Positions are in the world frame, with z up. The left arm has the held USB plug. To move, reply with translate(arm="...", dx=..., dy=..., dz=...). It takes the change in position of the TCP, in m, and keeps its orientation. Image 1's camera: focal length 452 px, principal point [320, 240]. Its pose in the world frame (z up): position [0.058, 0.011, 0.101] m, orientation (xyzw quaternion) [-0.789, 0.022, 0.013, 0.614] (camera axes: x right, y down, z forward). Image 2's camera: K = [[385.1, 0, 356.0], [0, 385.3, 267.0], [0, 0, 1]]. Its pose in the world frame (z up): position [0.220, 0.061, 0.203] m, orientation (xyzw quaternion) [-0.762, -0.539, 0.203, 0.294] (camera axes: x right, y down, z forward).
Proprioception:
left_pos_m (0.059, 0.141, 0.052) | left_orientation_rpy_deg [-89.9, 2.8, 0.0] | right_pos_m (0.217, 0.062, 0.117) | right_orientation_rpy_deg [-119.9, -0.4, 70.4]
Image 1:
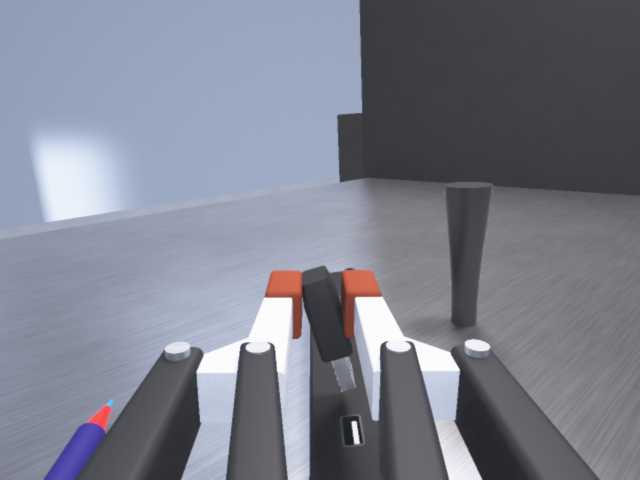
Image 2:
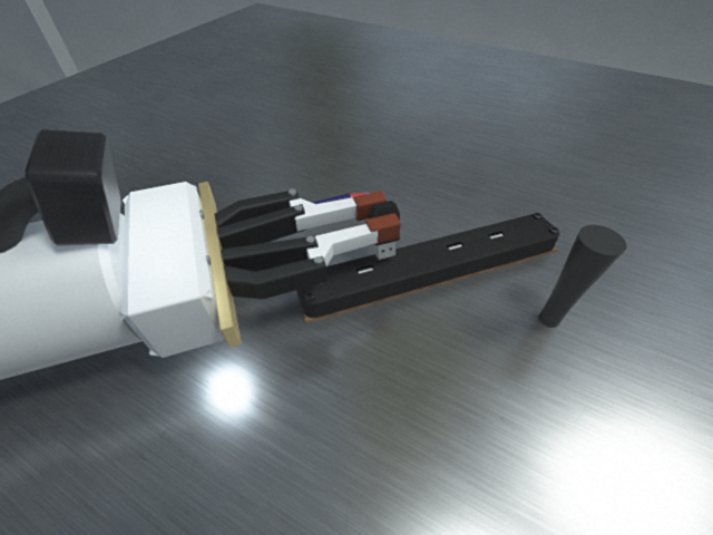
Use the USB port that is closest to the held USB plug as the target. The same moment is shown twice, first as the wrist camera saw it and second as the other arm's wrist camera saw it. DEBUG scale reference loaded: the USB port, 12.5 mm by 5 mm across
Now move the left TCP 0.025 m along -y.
translate(arm="left", dx=0.000, dy=-0.025, dz=0.000)
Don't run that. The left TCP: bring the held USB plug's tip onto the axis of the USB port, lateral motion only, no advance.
translate(arm="left", dx=0.000, dy=-0.014, dz=0.000)
